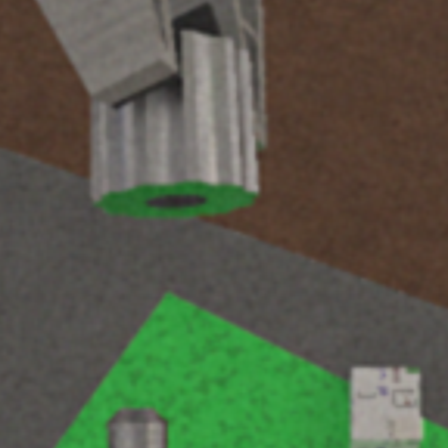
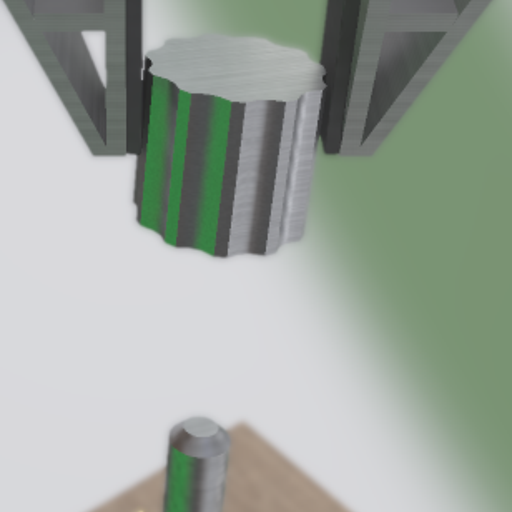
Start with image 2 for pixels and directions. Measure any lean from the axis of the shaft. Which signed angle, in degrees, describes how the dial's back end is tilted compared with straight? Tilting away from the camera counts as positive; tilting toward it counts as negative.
-2°
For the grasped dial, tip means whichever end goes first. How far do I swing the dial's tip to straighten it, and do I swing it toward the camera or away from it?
2°, toward the camera
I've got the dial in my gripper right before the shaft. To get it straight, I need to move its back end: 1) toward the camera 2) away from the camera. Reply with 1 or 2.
2
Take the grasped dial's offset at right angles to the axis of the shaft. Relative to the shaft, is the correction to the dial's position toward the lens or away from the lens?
Toward the lens
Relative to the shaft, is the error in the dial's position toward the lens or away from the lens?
Away from the lens
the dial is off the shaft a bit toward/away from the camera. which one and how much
away, 5.7 mm
